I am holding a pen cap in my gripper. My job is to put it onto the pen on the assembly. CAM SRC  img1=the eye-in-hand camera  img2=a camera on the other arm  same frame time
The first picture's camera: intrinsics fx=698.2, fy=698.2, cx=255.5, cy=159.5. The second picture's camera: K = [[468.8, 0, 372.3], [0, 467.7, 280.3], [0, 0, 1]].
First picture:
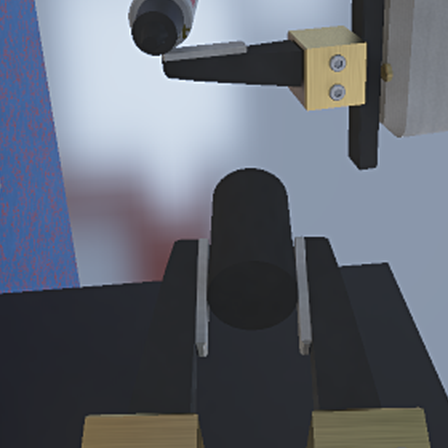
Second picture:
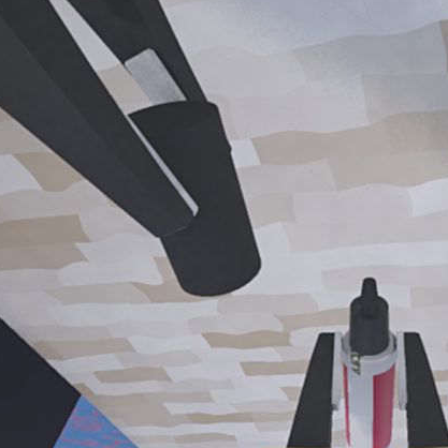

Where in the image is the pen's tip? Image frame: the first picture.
[149, 44]
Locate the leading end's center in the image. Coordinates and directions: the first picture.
[250, 199]
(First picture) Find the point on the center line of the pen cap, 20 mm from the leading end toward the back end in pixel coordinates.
[251, 257]
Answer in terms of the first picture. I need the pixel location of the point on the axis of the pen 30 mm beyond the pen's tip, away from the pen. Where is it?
[130, 91]
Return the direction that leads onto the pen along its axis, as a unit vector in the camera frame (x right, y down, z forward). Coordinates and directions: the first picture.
[-0.02, -0.44, 0.90]
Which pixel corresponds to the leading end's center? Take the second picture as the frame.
[221, 271]
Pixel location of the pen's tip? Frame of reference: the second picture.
[369, 281]
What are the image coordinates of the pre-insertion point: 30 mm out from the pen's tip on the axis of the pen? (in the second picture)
[369, 175]
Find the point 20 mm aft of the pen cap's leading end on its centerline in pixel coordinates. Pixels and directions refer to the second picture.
[189, 180]
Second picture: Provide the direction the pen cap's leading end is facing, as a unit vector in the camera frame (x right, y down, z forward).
[0.08, 0.78, 0.62]
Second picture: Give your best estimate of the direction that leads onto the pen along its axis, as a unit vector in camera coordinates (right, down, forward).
[-0.01, 0.78, 0.62]
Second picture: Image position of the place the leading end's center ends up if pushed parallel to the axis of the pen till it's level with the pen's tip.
[237, 339]
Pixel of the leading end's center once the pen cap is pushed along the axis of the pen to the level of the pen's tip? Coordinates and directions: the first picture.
[249, 160]
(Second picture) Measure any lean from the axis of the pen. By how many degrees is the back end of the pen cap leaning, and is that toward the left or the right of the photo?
5°, toward the left.
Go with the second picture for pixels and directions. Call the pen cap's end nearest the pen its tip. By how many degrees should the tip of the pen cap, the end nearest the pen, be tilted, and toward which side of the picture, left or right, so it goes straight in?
5° to the left
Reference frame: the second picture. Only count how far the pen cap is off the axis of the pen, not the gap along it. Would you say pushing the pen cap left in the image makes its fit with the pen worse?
Yes
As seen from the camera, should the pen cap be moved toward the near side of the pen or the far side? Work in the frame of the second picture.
far
